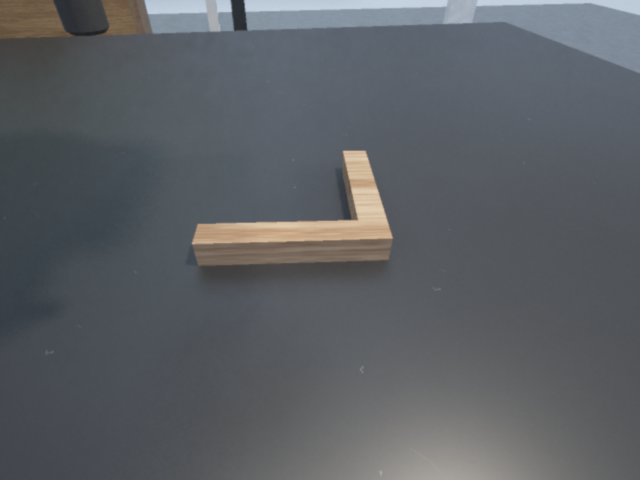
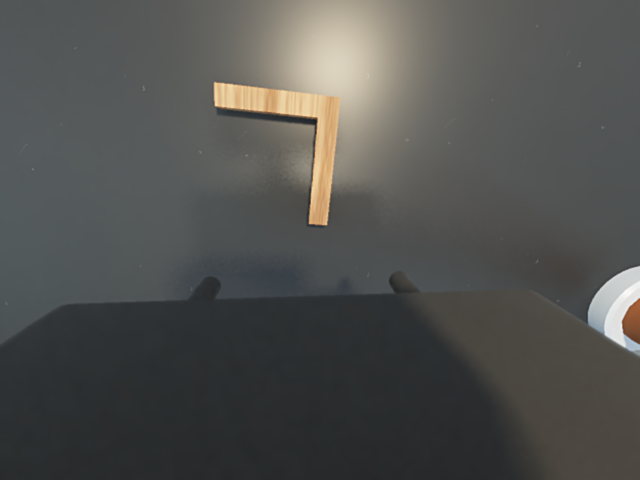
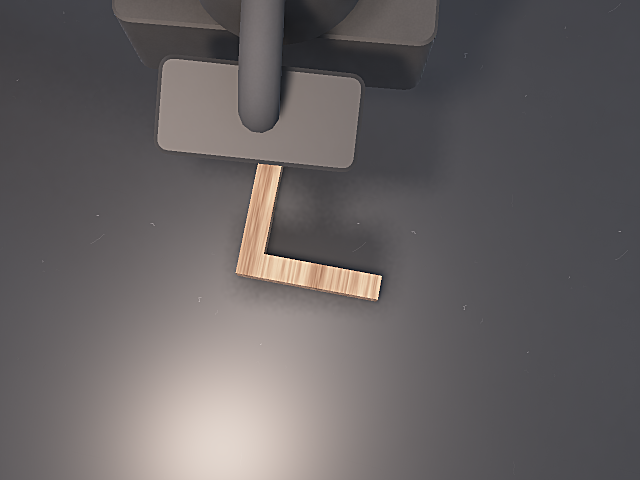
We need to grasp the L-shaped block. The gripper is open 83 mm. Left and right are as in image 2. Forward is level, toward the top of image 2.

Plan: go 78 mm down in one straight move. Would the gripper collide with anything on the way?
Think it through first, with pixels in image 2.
Path of the gripper's tip: (306, 281) to (305, 234)
Height above the table: 110 mm to 32 mm
Nothing is in the way.
Answer: No
